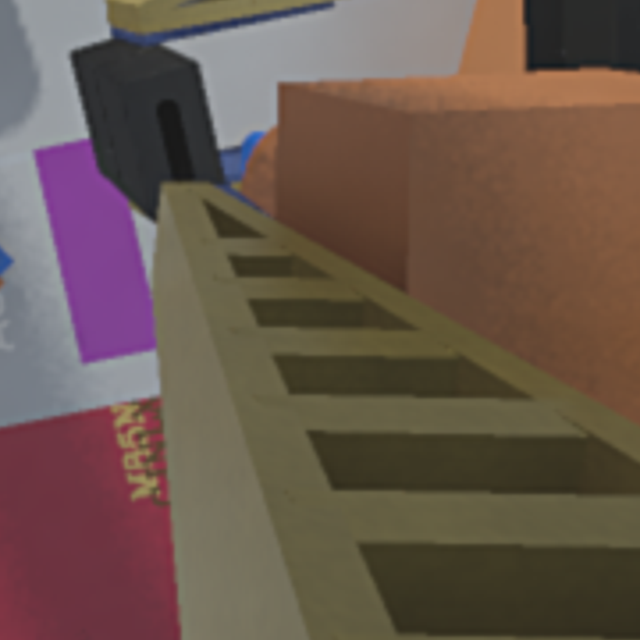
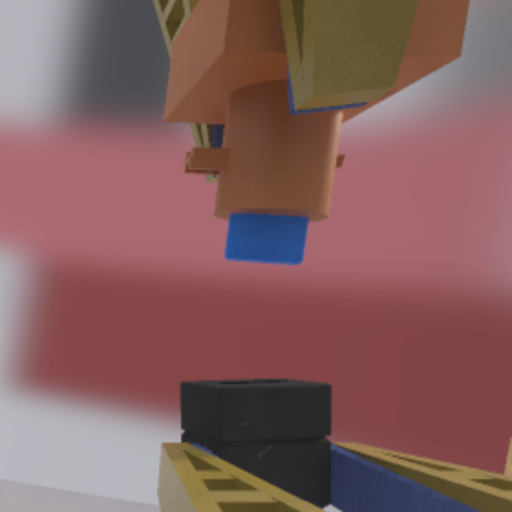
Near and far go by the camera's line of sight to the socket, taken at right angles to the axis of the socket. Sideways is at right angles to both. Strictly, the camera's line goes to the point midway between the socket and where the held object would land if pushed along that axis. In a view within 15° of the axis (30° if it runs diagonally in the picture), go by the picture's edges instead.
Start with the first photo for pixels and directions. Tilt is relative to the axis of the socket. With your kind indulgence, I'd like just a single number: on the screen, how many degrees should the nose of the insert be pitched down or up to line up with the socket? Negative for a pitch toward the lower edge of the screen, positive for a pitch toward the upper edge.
+7°
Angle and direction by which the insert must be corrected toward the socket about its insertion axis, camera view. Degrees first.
15° counterclockwise
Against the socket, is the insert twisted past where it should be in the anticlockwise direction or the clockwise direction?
clockwise
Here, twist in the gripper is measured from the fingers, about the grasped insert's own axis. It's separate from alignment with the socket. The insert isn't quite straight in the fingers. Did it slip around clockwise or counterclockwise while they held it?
It slipped around counterclockwise, 3 degrees.
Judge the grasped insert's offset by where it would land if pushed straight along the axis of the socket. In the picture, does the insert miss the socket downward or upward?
It misses upward in the picture.
